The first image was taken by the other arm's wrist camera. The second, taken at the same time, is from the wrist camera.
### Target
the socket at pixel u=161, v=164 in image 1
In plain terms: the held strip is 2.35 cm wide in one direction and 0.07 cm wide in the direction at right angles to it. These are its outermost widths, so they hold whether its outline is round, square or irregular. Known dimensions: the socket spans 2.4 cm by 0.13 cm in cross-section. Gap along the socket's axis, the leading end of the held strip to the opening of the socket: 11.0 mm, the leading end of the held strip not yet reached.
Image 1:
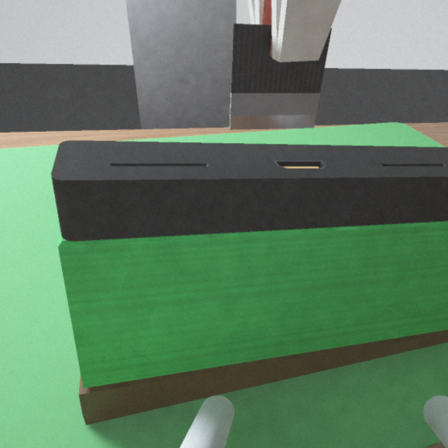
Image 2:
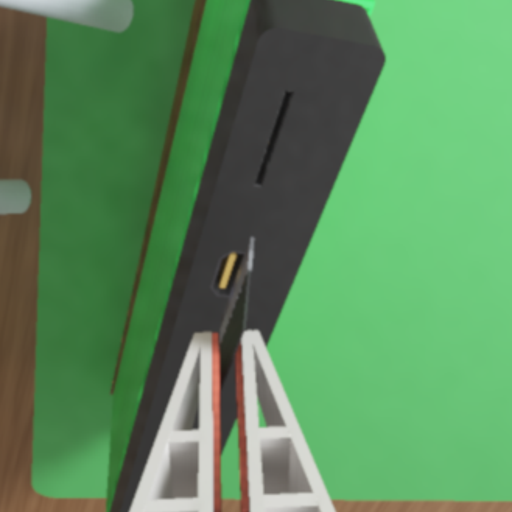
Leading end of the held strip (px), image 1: (272, 128)
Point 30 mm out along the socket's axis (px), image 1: (158, 40)
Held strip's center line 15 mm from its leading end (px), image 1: (278, 73)
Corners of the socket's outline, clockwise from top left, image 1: (111, 163), (206, 163), (207, 165), (111, 165)
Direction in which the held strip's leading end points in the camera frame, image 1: [-0.12, 0.73, 0.67]
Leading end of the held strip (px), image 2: (237, 278)
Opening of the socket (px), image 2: (272, 141)
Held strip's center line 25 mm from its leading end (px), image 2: (227, 368)
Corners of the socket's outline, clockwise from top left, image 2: (285, 91), (292, 92), (260, 185), (254, 185)
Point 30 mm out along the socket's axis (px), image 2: (290, 247)
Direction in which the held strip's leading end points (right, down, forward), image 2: [0.05, -0.55, 0.83]
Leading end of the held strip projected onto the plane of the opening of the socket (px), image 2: (234, 241)
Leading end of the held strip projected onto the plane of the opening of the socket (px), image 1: (267, 166)
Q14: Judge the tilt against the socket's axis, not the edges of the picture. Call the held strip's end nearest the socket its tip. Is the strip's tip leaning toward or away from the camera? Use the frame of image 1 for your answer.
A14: It's leaning away from the camera.
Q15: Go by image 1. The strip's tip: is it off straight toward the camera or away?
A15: Away, by 10°.
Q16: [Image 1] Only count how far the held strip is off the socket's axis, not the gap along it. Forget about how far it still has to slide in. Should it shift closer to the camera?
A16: Yes
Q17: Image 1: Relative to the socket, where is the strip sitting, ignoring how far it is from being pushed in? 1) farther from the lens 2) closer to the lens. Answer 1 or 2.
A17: 1
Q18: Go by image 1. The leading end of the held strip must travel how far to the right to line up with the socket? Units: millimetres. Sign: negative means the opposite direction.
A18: -29
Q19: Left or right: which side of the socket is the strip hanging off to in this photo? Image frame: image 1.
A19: right
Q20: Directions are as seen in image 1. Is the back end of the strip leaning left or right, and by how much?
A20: Left, 2°
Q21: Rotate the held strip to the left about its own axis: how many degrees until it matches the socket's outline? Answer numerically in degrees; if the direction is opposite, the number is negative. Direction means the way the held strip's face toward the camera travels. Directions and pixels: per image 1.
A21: -2
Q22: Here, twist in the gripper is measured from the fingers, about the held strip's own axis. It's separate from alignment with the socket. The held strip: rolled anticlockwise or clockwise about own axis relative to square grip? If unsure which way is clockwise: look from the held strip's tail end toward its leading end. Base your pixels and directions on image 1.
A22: Clockwise
